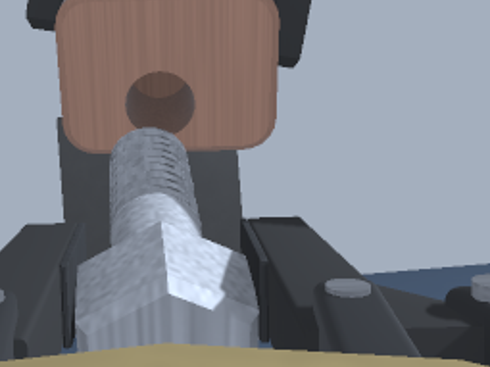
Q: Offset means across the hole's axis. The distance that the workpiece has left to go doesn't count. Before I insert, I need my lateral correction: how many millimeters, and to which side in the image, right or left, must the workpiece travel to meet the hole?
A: 2.8 mm, right
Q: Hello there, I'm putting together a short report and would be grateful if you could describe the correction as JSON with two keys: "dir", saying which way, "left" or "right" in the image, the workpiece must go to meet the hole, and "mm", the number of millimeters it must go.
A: {"dir": "right", "mm": 2.8}
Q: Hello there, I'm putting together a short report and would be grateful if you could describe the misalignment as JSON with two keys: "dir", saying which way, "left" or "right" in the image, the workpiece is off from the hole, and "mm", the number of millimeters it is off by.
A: {"dir": "left", "mm": 2.8}
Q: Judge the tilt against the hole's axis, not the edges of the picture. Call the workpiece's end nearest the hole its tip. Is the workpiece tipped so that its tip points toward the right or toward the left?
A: Its tip points toward the left.
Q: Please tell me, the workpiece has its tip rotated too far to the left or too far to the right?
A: Too far to the left.
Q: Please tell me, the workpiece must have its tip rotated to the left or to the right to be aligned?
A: To the right.
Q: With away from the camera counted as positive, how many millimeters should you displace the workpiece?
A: -0.8 mm
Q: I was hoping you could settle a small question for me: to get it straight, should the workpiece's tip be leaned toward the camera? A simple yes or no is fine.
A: No
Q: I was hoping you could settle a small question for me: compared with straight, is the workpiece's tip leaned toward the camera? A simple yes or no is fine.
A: Yes
